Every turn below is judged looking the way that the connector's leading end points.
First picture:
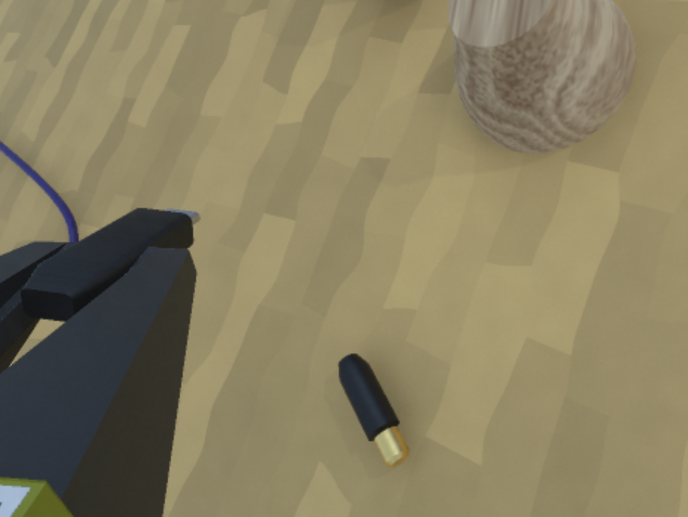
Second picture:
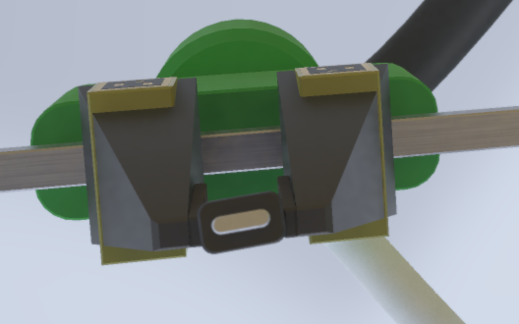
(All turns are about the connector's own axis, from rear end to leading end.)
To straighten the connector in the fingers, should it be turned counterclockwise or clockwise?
counterclockwise

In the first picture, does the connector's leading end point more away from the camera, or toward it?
away

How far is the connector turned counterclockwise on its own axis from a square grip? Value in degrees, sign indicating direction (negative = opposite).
-5

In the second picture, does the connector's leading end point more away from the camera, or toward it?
toward
